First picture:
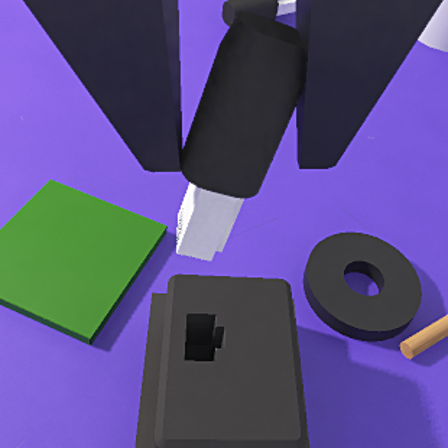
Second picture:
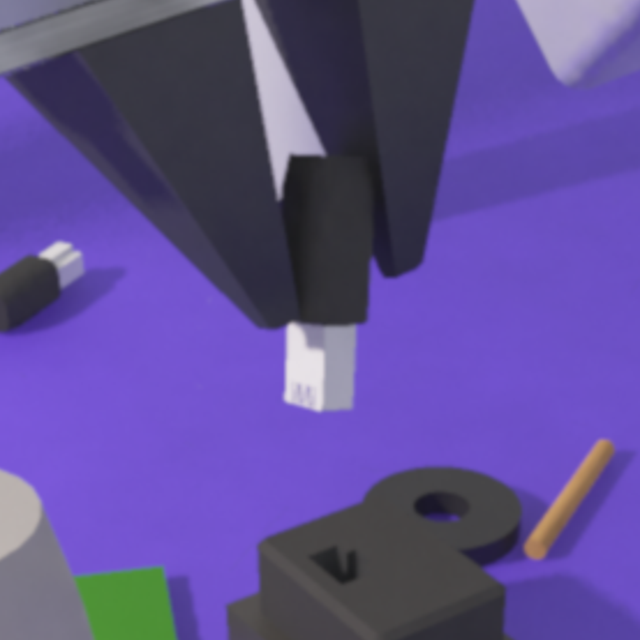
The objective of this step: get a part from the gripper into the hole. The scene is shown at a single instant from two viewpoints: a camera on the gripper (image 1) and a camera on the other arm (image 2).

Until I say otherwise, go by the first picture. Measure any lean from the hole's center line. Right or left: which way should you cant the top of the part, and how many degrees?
Left, 12 degrees
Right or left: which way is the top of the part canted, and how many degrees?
Right, 12 degrees
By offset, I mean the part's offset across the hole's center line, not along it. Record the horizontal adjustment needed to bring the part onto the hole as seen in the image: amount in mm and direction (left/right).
4.1 mm right
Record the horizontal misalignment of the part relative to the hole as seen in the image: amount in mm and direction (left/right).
4.1 mm left
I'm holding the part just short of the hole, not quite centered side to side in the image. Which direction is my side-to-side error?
Leftward.
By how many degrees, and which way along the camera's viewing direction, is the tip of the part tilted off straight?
15° toward the camera
